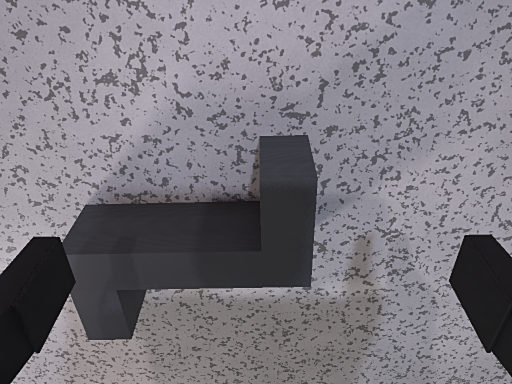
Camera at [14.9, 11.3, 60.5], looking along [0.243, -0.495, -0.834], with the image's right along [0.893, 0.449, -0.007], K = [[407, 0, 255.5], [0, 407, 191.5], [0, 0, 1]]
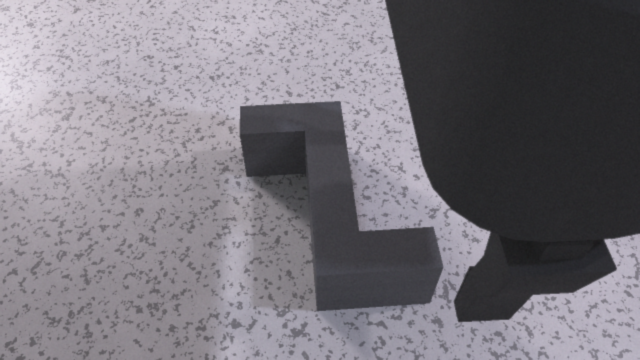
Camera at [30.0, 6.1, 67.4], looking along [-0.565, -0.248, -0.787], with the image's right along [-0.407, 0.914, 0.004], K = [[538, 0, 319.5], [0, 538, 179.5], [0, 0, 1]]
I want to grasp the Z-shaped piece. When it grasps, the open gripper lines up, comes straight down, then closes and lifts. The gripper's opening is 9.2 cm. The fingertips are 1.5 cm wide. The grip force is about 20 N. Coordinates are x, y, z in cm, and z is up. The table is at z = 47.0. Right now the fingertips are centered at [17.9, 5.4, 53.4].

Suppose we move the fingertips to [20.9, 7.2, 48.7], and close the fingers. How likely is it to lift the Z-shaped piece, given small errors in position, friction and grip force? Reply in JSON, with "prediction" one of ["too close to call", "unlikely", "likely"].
{"prediction": "too close to call"}

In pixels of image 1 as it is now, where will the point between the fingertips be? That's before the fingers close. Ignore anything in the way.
[367, 154]

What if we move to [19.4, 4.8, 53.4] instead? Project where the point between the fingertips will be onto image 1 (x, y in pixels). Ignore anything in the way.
[304, 294]

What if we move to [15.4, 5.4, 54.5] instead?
[151, 258]
